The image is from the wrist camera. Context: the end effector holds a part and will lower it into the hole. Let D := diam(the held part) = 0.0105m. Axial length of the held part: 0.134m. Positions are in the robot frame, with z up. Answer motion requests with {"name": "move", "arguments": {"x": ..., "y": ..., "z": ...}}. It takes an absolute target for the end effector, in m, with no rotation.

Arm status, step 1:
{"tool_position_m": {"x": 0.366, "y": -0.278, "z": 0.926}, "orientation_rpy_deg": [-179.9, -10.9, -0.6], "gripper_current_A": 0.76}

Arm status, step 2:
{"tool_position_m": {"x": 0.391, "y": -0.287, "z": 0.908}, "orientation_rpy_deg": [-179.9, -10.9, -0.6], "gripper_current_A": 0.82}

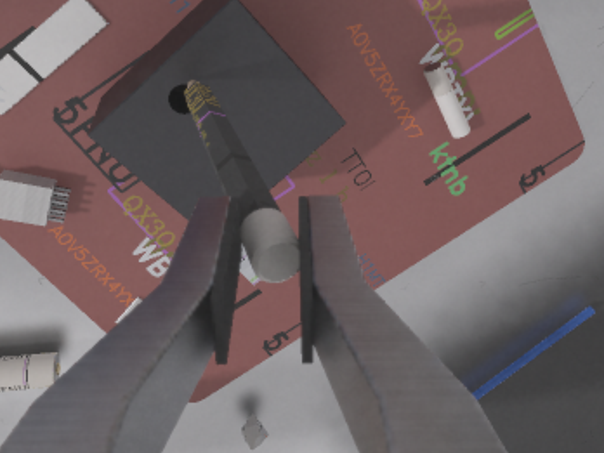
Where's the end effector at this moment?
{"x": 0.391, "y": -0.287, "z": 0.908}
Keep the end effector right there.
{"name": "move", "arguments": {"x": 0.391, "y": -0.287, "z": 0.908}}
